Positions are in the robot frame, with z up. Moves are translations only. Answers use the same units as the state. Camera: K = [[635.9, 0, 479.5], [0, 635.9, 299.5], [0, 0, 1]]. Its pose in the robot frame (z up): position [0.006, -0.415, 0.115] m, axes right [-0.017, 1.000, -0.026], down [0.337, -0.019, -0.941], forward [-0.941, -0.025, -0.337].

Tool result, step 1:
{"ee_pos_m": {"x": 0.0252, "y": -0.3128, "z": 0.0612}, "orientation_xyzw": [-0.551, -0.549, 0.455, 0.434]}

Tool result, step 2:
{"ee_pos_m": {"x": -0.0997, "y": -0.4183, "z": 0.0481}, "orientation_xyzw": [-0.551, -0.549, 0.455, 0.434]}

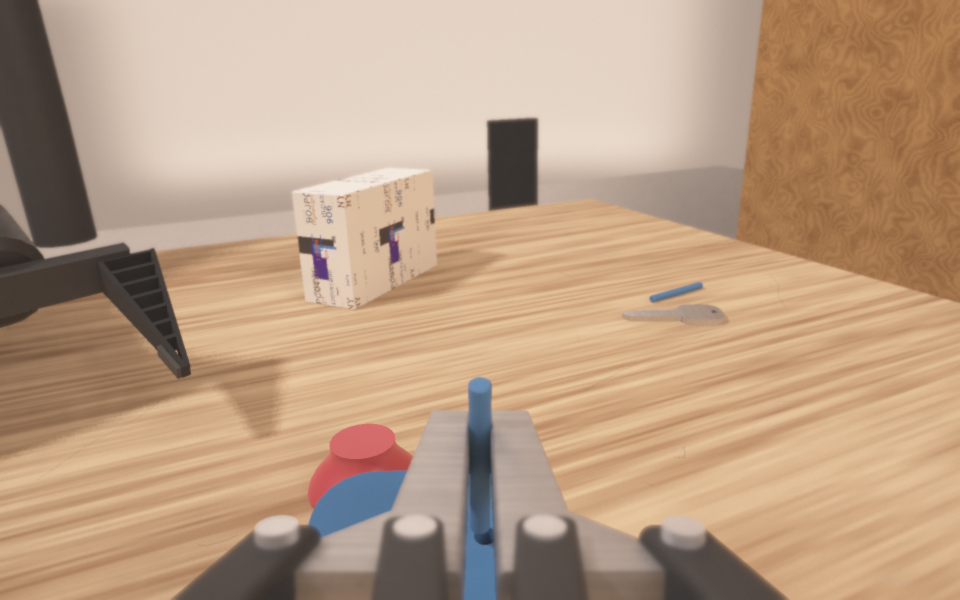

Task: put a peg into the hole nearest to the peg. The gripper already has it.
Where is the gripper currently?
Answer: {"x": -0.0997, "y": -0.4183, "z": 0.0481}
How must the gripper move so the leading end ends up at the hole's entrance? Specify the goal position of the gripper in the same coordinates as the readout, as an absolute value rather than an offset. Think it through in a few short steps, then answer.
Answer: Now at {"x": -0.0997, "y": -0.4183, "z": 0.0481}
Move by {"x": -0.0019, "y": 0.0010, "z": -0.0039}
x: -0.0997 - 0.0019 = -0.1016
y: -0.4183 + 0.0010 = -0.4173
z: 0.0481 - 0.0039 = 0.0442
So: {"x": -0.1016, "y": -0.4173, "z": 0.0442}
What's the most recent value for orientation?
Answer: [-0.551, -0.549, 0.455, 0.434]
